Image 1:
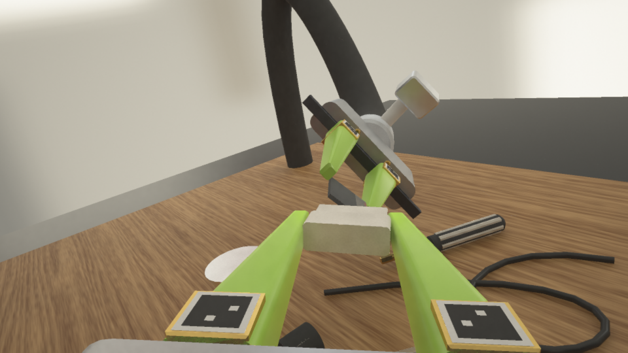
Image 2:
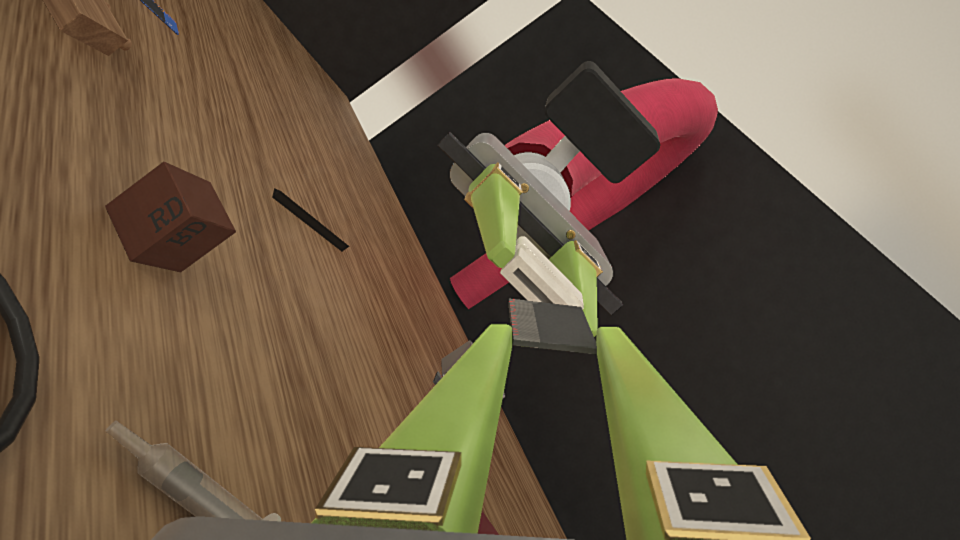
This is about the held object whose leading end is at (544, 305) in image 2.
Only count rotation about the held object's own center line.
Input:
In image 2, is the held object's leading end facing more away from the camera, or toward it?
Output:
Away
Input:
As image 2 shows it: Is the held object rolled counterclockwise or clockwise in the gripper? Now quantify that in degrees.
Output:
8° clockwise
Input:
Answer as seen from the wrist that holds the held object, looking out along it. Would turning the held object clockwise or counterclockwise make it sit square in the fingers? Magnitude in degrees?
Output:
8° counterclockwise
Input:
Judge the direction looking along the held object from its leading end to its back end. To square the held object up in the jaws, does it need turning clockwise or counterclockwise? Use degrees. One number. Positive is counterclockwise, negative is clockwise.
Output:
-8
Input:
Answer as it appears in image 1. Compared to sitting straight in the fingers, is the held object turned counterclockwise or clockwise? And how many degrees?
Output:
8° counterclockwise
